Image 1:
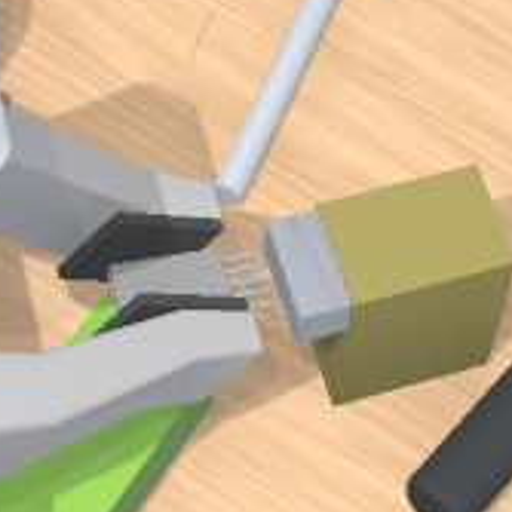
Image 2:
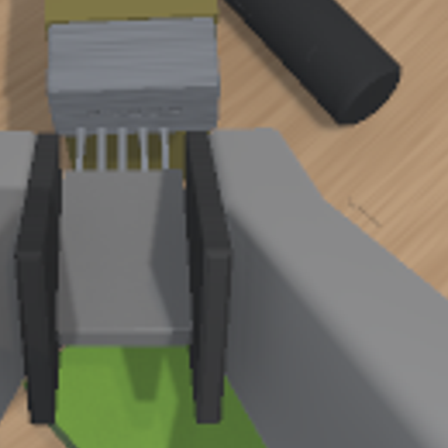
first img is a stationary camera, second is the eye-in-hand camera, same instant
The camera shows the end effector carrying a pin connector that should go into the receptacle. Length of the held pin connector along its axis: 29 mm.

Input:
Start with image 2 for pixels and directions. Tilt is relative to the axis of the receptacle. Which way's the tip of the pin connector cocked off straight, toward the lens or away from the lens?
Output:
Away
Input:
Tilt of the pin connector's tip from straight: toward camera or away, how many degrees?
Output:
Away, 11°
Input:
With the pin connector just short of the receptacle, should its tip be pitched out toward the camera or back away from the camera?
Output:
Out toward the camera
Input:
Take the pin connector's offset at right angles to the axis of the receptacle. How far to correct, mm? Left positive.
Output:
-2 mm
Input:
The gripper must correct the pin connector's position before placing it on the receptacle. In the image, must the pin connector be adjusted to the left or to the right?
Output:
To the right
